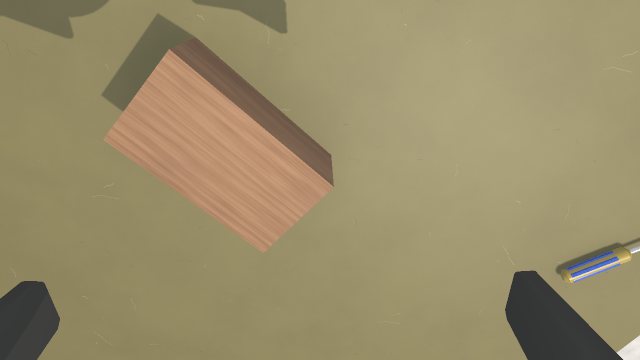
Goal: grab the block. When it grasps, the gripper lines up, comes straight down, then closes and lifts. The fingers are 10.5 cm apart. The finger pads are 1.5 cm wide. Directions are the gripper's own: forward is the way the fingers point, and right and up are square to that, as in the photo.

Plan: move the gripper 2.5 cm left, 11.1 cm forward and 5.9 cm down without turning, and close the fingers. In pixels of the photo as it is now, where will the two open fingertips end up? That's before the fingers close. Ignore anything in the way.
[164, 236] and [354, 232]

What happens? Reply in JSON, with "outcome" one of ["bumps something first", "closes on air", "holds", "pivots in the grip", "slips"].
{"outcome": "closes on air"}

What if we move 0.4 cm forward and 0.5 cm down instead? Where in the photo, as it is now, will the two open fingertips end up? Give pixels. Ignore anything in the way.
[70, 305] and [498, 296]

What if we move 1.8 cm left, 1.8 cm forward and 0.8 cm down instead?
[34, 277] and [410, 269]

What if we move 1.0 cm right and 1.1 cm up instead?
[79, 261] and [564, 251]
